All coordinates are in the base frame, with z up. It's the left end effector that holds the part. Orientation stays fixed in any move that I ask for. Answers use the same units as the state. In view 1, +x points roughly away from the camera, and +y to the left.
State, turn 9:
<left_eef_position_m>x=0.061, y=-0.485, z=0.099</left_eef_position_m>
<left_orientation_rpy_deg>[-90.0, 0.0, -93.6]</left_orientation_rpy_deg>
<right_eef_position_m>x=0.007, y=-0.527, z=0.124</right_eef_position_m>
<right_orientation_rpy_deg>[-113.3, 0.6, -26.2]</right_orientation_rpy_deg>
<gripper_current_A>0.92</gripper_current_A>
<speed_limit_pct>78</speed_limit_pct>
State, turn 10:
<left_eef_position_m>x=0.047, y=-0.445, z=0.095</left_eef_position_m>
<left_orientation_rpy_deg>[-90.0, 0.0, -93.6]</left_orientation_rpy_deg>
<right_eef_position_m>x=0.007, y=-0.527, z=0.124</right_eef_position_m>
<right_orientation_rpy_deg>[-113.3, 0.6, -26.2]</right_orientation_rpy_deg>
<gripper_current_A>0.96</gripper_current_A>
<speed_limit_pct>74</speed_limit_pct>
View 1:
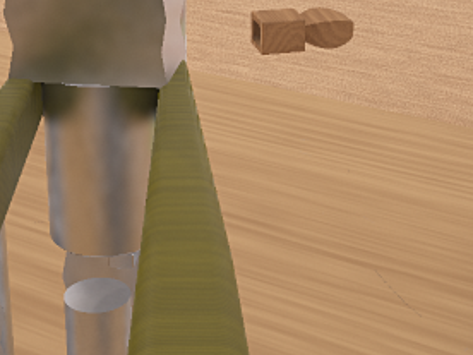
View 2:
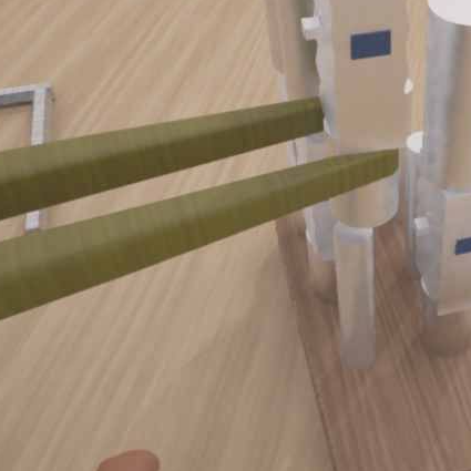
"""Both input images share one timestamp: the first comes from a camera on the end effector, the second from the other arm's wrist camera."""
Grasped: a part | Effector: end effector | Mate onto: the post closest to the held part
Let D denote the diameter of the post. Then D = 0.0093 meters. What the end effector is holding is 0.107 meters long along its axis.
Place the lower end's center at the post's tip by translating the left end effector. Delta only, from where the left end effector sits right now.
x=-0.002, y=0.002, z=-0.009

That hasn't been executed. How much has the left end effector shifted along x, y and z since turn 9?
x=-0.014, y=0.040, z=-0.004
